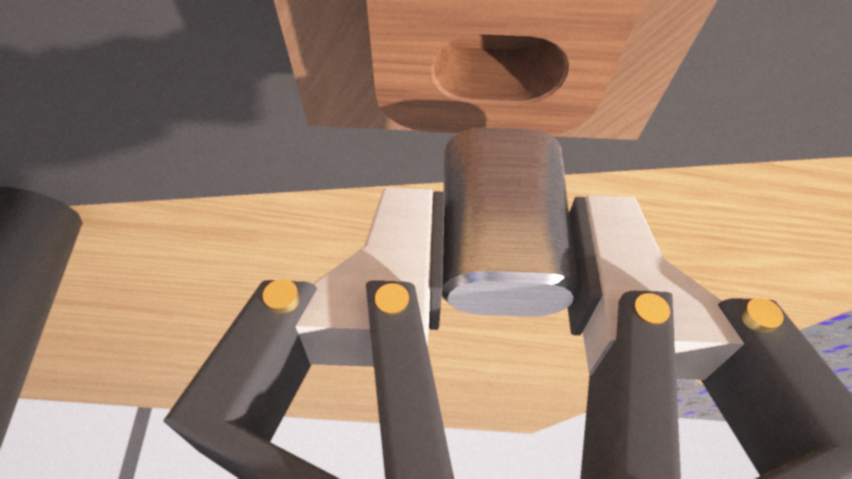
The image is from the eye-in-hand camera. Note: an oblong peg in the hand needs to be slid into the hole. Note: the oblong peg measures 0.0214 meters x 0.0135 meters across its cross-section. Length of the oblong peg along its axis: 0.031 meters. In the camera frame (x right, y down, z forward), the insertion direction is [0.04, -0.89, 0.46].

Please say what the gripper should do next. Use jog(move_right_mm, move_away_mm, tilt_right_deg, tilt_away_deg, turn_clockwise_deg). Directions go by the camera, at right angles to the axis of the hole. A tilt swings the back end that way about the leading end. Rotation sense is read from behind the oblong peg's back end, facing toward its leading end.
jog(-0.1, -8.3, -1, 5, 0)

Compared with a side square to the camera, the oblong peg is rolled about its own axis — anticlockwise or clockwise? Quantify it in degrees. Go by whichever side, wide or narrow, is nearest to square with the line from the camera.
clockwise, 10°

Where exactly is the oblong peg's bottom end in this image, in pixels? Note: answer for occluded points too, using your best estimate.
[501, 150]

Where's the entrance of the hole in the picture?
[499, 72]

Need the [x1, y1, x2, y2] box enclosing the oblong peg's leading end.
[450, 127, 554, 170]

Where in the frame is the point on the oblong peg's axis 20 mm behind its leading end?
[506, 240]

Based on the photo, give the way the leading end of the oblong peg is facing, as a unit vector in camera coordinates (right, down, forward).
[0.03, -0.84, 0.54]

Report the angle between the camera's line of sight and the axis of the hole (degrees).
45°

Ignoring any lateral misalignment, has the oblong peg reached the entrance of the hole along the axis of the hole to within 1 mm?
no

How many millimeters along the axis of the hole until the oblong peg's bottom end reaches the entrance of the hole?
11 mm

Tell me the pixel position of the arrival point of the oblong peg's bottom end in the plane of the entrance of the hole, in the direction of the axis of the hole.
[500, 103]
